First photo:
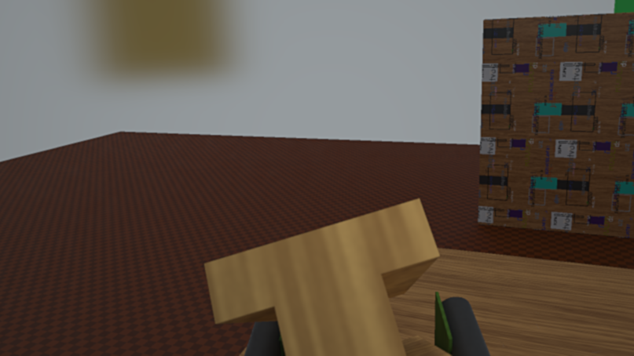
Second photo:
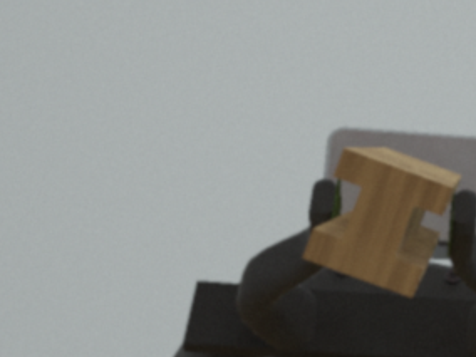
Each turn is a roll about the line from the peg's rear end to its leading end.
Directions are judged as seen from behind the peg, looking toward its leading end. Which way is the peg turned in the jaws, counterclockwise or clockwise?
Counterclockwise
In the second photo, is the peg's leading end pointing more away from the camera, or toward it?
Toward
